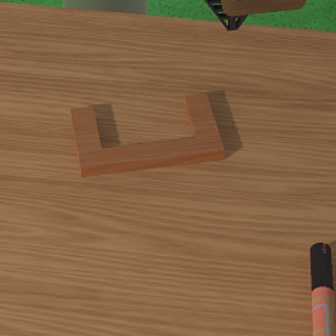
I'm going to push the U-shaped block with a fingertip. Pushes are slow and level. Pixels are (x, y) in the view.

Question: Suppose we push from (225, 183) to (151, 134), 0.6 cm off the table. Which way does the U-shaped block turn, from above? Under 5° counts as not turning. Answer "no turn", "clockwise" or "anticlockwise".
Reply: anticlockwise
